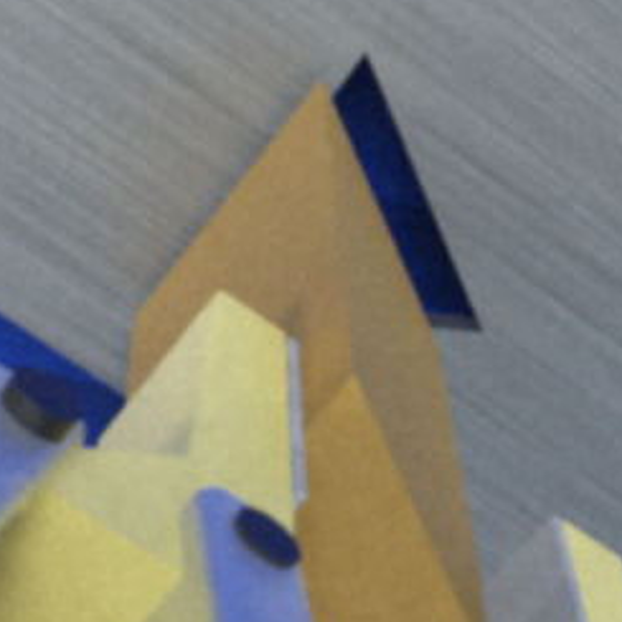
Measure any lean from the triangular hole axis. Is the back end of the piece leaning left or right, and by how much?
Left, 3°

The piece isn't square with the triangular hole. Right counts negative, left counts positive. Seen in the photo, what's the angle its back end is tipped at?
3°

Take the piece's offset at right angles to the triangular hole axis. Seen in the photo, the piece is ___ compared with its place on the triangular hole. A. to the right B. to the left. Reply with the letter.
B

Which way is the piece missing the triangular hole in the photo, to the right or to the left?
It's missing it to the left.

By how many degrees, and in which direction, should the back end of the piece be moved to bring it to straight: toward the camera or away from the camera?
5°, toward the camera

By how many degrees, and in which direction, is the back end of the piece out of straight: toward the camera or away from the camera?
5°, away from the camera
